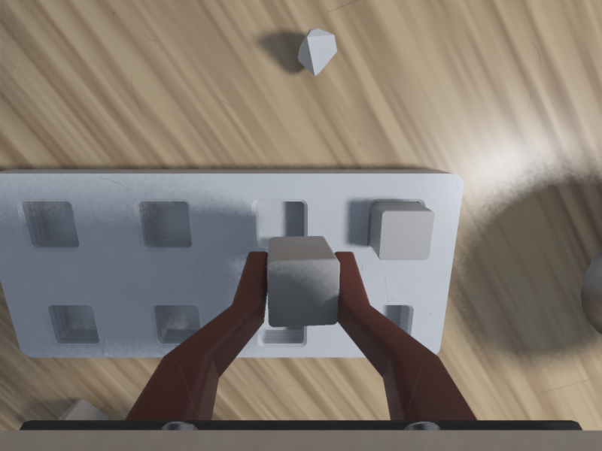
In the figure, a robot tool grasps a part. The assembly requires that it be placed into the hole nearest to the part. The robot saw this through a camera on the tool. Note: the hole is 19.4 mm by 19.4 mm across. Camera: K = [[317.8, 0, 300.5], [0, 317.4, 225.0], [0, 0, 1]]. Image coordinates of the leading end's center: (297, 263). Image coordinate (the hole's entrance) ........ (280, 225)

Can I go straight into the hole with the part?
No. Tilt the part's back end 4° left and 4° to the far side, pivoting on its leading end. Shift the part 7.9 mm left and 5.7 mm to the near side. Then slide it straight in.
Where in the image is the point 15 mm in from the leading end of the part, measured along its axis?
(300, 280)
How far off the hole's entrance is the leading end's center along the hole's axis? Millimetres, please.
22.1 mm
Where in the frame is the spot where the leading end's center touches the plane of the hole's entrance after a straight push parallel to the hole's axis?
(298, 241)
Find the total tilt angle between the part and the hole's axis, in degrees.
6
